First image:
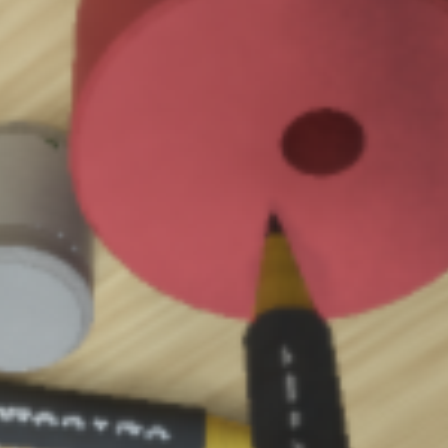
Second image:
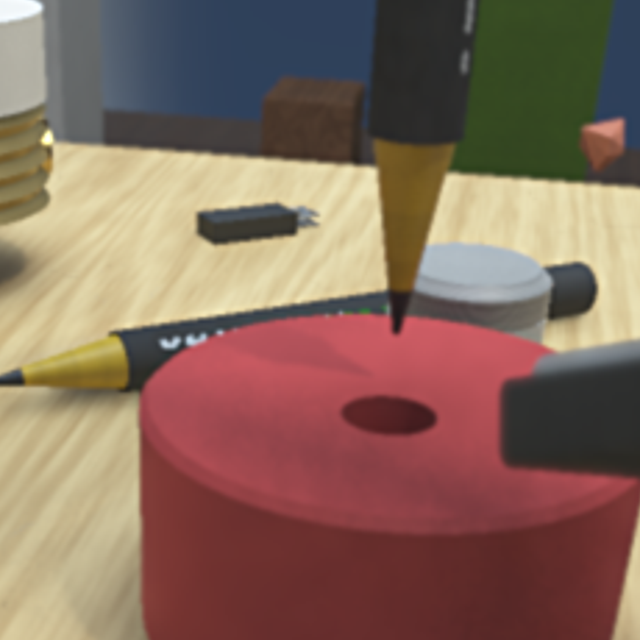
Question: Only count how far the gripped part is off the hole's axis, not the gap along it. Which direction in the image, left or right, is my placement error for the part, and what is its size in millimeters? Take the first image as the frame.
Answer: Left, 9 mm
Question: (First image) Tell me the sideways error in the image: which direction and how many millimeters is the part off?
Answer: Left, 9 mm
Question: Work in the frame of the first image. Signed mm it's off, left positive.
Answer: 9 mm
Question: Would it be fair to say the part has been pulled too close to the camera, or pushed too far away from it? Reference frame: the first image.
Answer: pushed
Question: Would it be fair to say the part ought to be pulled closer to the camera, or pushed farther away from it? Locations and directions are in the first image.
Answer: pulled
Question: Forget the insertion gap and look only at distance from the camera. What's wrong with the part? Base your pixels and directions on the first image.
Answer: Too far from the camera.
